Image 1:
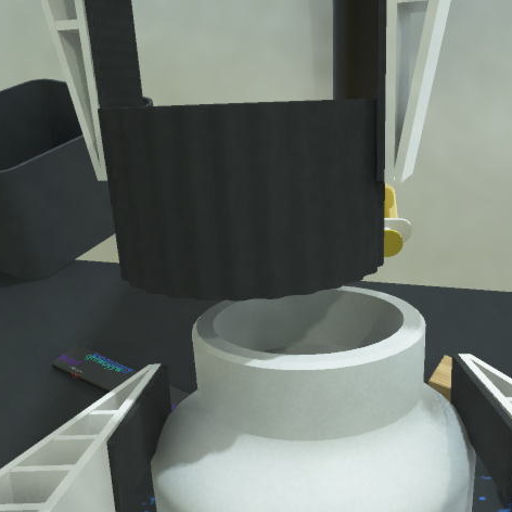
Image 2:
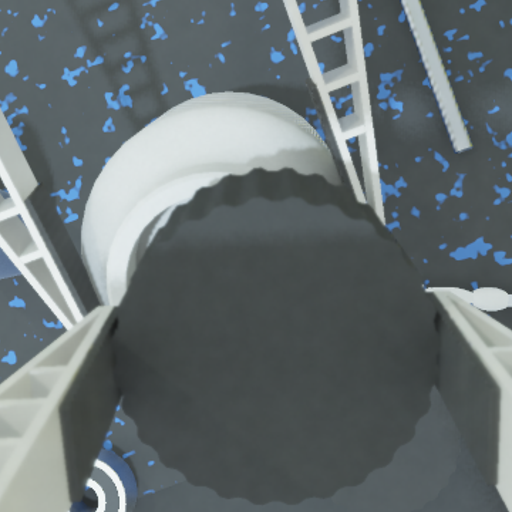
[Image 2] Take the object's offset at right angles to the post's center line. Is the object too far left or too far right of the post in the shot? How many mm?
Right, 11.3 mm

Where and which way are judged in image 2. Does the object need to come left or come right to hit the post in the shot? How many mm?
Left, 11.3 mm

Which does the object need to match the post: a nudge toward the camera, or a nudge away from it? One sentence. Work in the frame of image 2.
It needs a nudge away from the camera.

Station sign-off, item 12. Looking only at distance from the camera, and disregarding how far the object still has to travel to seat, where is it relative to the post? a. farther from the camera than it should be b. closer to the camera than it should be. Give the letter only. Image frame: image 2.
b

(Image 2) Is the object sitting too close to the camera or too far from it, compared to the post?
Too close
